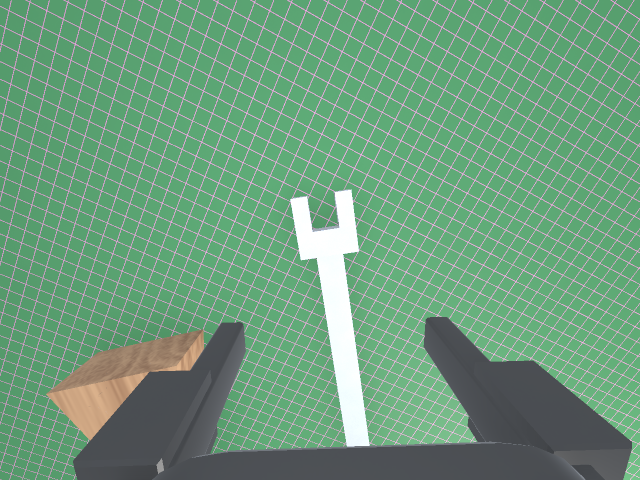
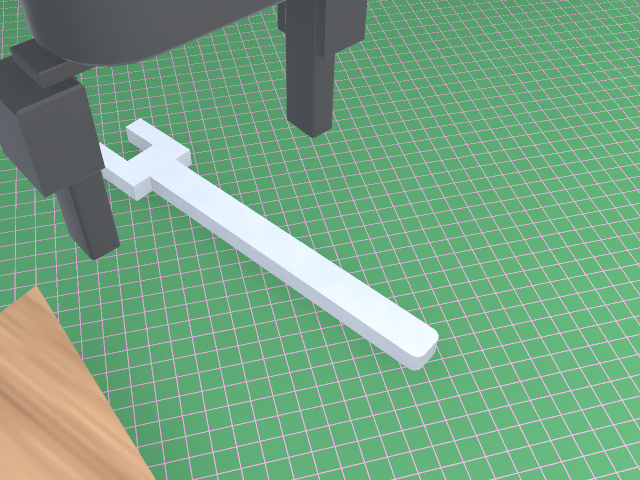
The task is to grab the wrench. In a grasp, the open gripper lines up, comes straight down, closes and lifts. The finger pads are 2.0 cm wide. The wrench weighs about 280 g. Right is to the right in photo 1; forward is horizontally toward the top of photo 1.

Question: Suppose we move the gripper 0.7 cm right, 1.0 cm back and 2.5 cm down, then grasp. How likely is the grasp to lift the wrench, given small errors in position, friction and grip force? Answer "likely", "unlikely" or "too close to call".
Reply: likely
